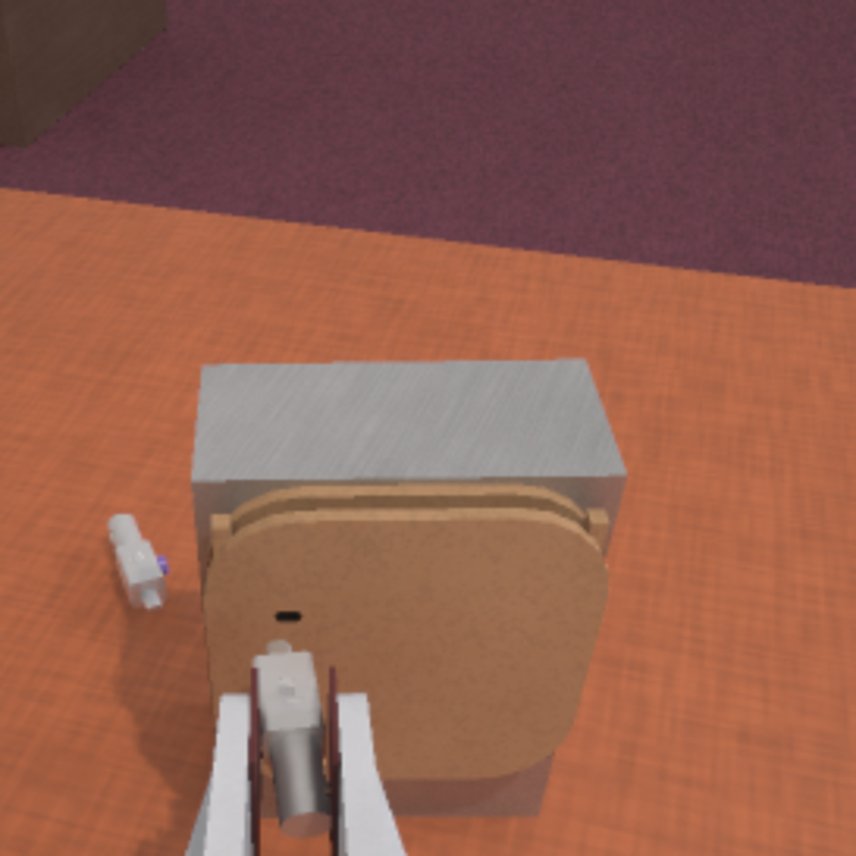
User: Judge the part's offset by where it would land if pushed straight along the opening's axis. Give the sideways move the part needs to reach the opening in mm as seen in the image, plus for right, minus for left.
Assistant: +1.9 mm
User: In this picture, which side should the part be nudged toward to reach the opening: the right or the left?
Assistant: It should be nudged toward the right.
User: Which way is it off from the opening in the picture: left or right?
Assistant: Left
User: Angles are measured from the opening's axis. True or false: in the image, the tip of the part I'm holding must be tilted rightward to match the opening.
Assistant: True
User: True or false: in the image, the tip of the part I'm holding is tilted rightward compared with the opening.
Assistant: False
